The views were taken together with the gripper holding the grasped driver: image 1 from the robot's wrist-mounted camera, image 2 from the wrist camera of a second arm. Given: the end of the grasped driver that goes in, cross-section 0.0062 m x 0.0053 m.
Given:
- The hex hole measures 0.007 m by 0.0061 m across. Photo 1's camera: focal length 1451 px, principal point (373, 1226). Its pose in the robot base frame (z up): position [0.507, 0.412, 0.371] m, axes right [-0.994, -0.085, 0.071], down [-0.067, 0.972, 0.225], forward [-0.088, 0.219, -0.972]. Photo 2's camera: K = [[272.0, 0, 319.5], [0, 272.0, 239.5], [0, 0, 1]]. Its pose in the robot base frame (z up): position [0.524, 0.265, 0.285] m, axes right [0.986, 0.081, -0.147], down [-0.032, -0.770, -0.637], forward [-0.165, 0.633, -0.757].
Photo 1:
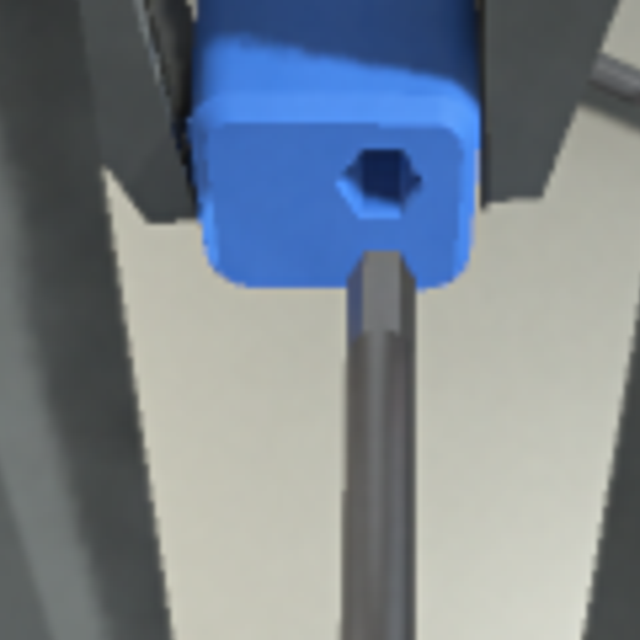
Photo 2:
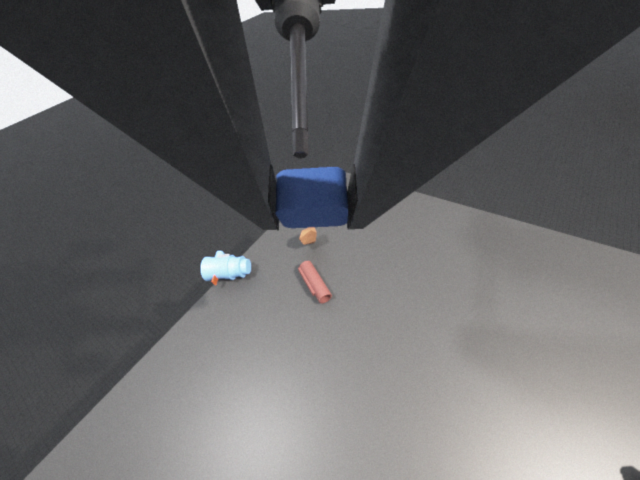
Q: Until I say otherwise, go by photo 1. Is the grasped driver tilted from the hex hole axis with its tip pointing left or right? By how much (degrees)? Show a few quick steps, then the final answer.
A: Tip at (381, 276)
30 mm back along its center line: (378, 543)
If it were straight, that would be at (378, 579)
The difference has a component of 0.2 px right
At about 11.9 px/mm, that's 0.2 / 11.9 = 0.0 mm
Its back end leans asin(0.0 / 30) = 0° that way
=> 0 deg
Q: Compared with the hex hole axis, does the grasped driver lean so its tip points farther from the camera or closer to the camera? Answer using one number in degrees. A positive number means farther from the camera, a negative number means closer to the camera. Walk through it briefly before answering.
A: Tip at (381, 276)
30 mm back along its center line: (378, 543)
If it were straight, that would be at (378, 579)
The difference has a component of 32.8 px closer to the camera
At about 7.56 px/mm, that's 32.8 / 7.56 = 4.3 mm
Its back end leans asin(4.3 / 30) = 8° that way, so its tip points farther from the camera
=> +8
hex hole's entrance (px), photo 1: (380, 184)
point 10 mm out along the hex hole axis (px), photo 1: (379, 280)
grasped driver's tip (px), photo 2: (300, 155)
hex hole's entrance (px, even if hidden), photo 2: (301, 177)
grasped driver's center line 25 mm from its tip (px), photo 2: (299, 97)
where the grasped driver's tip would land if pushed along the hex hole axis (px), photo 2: (300, 177)
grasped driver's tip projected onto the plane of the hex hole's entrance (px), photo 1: (382, 186)
